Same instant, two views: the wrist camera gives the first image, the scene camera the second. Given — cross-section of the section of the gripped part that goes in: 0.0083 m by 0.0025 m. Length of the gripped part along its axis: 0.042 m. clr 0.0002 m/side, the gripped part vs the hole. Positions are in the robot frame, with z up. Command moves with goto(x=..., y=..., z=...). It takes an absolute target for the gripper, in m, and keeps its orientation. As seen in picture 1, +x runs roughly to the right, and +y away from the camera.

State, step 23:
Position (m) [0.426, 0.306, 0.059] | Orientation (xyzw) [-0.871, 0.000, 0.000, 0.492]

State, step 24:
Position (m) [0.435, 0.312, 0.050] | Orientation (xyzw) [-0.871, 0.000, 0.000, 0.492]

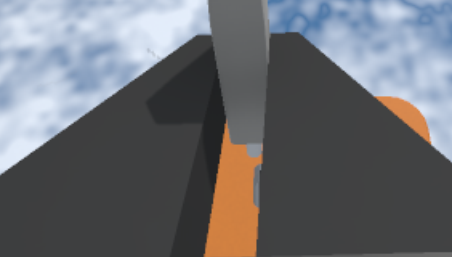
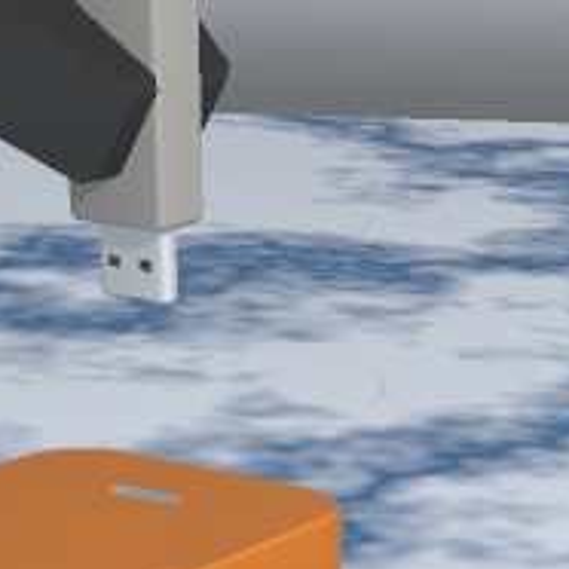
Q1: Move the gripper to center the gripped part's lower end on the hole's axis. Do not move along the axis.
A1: goto(x=0.435, y=0.312, z=0.050)
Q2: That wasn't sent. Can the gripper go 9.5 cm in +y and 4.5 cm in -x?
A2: goto(x=0.390, y=0.407, z=0.050)
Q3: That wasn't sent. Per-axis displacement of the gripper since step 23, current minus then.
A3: [0.009, 0.006, -0.009]
